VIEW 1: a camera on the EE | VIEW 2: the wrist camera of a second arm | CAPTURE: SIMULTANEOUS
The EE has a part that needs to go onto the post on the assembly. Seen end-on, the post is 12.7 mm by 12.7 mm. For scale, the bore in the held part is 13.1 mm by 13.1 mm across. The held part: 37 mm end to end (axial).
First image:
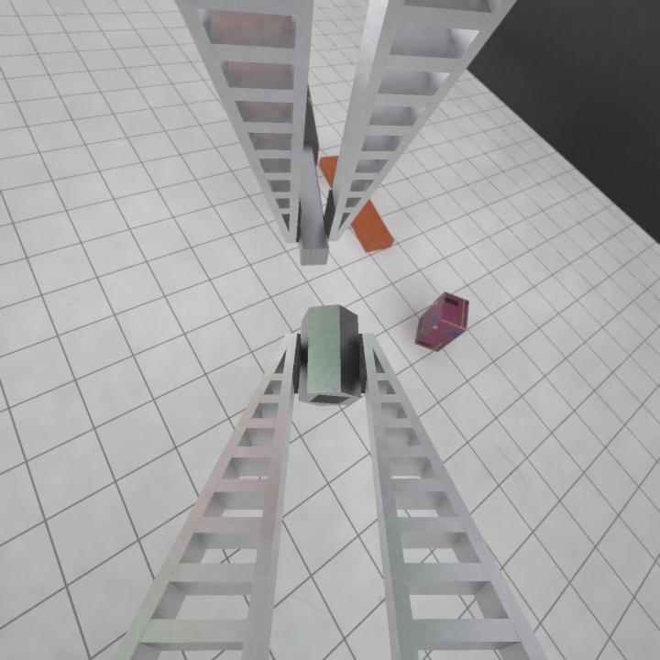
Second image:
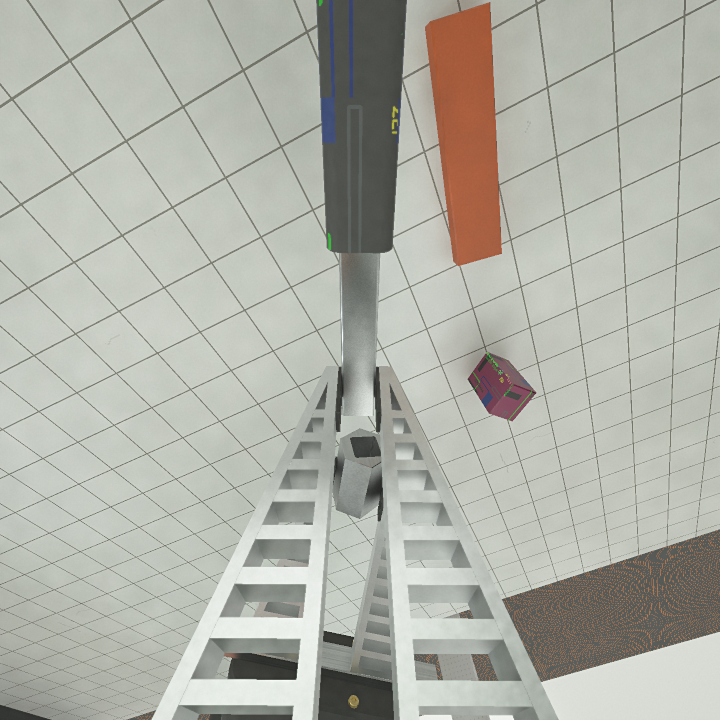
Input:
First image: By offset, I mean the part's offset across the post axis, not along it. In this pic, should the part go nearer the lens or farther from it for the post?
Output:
Nearer
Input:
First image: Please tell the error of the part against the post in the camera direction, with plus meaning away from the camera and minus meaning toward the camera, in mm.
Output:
+5.3 mm
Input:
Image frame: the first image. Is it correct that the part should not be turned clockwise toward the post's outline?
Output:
Yes
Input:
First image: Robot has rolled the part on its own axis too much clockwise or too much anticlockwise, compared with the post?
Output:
clockwise
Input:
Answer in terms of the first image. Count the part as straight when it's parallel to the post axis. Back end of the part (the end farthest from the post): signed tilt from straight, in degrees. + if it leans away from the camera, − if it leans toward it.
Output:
-3°
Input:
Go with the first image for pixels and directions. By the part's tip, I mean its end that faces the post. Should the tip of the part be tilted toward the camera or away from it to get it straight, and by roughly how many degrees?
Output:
Toward the camera, 3°
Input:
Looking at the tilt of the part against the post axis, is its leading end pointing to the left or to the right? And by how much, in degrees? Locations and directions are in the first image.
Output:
right, 8°
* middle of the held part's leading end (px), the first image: (329, 317)
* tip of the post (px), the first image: (314, 257)
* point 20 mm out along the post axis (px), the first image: (319, 294)
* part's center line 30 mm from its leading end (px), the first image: (329, 382)
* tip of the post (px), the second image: (358, 405)
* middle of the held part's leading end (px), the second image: (365, 446)
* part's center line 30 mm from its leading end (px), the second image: (356, 488)
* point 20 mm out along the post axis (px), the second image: (358, 440)
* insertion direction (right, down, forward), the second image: [0.01, -0.84, -0.55]
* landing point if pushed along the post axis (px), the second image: (366, 398)
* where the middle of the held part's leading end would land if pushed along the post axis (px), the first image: (321, 262)
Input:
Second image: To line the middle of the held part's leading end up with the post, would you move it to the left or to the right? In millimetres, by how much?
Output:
left, 3.5 mm
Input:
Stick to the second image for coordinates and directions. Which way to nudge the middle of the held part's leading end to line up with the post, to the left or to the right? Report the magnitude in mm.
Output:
left, 3.5 mm
